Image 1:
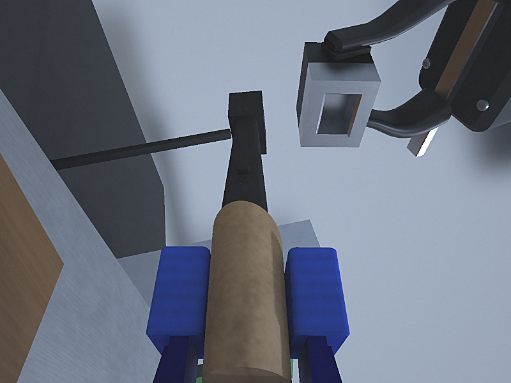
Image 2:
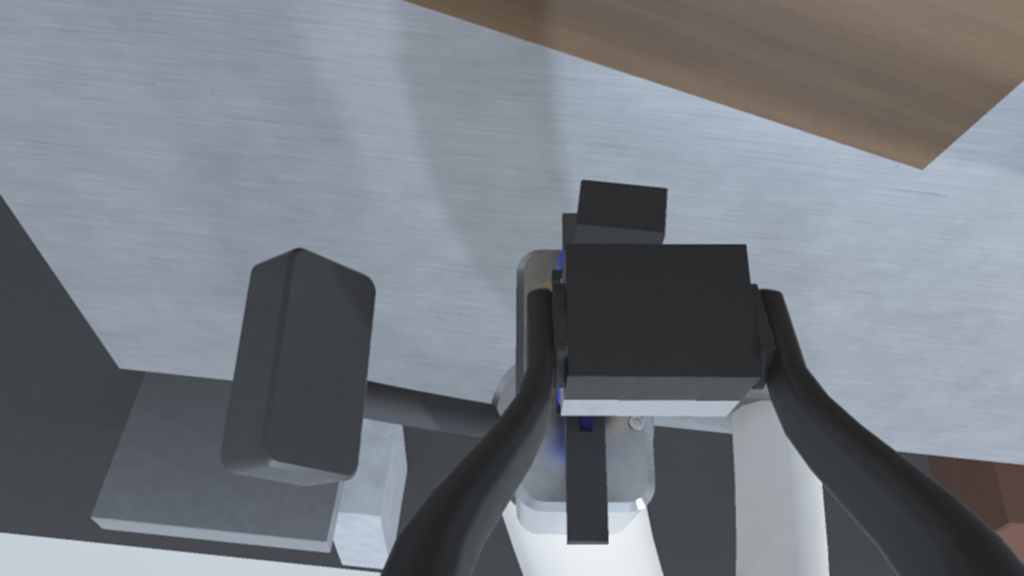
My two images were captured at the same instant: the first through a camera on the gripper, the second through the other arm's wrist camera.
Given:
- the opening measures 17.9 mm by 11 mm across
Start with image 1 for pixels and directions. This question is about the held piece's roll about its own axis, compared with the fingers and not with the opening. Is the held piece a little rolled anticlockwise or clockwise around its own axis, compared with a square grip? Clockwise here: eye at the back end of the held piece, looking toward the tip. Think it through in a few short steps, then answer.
Across its tip, its midline runs from (233, 113) to (263, 110)
Square in the fingers, that would run from (233, 111) to (263, 112)
So it's rolled about 7° anticlockwise
Answer: Anticlockwise

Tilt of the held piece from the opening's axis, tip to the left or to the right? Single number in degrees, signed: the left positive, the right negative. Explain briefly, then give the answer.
Tip at (248, 111)
50 mm back along its center line: (248, 235)
If it were straight, that would be at (246, 235)
The difference has a component of 2.3 px to the right
At about 3.81 px/mm, that's 2.3 / 3.81 = 0.6 mm
Its back end leans asin(0.6 / 50) = 1° that way, so its tip points to the left
Answer: 1

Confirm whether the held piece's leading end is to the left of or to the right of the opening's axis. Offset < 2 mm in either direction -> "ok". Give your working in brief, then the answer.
Tip at (248, 111), opening at (337, 117)
Gap along the axis ≈ 0.2 mm
Pushed straight in, it lands at (248, 111)
Its miss has a component of 87.9 px to the left
Scale that way ≈ 2.87 px/mm
Offset = 87.9 / 2.87 = 30.6 mm
Answer: Left

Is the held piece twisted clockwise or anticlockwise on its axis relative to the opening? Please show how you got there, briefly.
Across its tip, its midline runs from (233, 113) to (263, 110)
Matched to the opening, that would run from (233, 111) to (263, 112)
So it's rolled about 7° anticlockwise
Answer: Anticlockwise

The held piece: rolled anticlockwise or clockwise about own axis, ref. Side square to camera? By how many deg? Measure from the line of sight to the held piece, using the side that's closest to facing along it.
6° anticlockwise

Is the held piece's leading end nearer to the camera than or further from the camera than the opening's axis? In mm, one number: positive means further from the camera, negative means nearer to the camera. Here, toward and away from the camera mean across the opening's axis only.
-7.6

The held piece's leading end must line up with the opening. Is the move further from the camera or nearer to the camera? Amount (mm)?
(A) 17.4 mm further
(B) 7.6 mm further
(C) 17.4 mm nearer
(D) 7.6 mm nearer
B
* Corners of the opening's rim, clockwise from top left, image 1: (326, 95), (359, 96), (347, 136), (317, 135)
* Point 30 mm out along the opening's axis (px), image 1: (352, 181)
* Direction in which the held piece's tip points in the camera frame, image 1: [-0.02, -0.78, 0.63]
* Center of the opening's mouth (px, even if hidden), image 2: (640, 355)
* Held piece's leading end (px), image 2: (622, 205)
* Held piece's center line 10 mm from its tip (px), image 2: (617, 229)
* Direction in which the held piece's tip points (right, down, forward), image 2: [-0.01, -0.40, -0.92]
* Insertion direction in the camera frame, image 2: [-0.01, -0.39, -0.92]
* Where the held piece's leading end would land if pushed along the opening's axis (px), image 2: (623, 205)
